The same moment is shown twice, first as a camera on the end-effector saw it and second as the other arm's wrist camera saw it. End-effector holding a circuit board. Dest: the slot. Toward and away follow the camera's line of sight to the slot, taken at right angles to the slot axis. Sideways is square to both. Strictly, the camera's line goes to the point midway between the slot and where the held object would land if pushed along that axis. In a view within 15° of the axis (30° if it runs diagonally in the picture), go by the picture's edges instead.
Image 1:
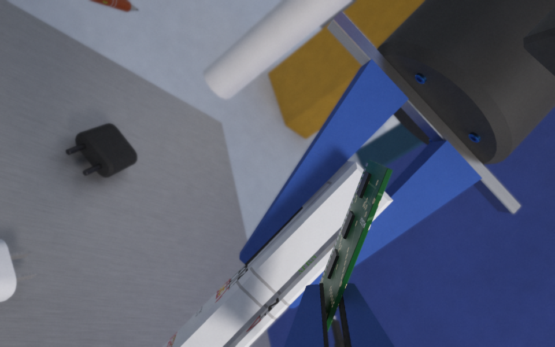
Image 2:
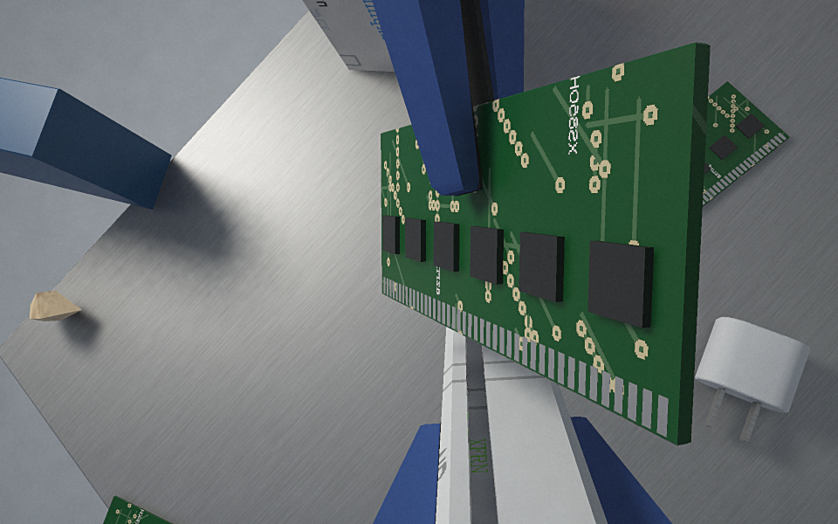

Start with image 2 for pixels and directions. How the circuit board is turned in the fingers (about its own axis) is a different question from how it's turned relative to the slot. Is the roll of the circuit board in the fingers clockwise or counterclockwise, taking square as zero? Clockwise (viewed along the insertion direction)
clockwise
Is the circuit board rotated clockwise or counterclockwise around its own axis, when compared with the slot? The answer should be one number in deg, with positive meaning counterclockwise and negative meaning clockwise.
+25
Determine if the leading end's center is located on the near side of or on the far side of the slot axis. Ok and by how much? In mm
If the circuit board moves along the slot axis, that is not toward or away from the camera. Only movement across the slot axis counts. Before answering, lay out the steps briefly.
Image 2: leading end at (471, 337), slot at (476, 394)
Image 1: leading end at (326, 270), slot at (289, 285)
Let g be the gap along the axis, d the offset away from image 2's camera, and s the offset to the right in image 2
s ≈ -0.2 mm
In image 2 it looks 8.6 mm out along the axis: 0.89 g + 0.46 d = 8.6
In image 1 it looks 14.7 mm across the axis (right is positive): -0.89 d - 0.45 s = 14.7
Solving: g = 18.1 mm, d = -16.4 mm
Answer: near side, 16.4 mm
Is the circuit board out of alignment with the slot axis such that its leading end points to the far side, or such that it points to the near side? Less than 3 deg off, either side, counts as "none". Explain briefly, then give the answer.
If it were straight, the circuit board would be seen about 68° from end-on
It's seen about 76° from end-on
Its back end leans 76 - 68 = 8° to the far side, so its leading end points to the near side
Answer: near side
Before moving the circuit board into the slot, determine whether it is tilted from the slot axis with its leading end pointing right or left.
left
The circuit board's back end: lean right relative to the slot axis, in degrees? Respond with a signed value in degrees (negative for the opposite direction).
+5
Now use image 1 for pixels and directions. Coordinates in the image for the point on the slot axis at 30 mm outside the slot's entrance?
(299, 315)
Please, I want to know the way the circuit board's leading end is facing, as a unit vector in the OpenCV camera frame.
[0.07, -0.09, 0.99]
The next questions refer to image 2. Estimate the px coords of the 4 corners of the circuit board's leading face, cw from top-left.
(384, 295), (391, 295), (673, 435), (660, 438)
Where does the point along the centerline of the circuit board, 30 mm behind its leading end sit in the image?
(473, 140)
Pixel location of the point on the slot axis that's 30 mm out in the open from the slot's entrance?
(465, 238)
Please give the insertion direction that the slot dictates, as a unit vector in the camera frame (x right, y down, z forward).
[0.09, 0.97, 0.24]
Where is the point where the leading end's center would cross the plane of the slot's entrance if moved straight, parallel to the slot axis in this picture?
(479, 442)
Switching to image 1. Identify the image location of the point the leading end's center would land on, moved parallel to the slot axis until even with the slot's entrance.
(317, 257)
